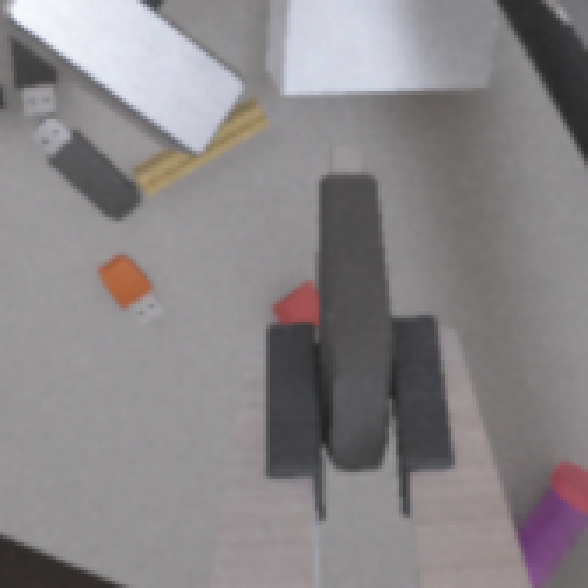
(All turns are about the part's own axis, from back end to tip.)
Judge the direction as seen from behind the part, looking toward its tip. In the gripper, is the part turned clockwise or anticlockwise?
clockwise
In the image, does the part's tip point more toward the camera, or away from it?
away
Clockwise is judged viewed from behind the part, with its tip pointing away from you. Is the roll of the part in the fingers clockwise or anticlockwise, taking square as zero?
clockwise
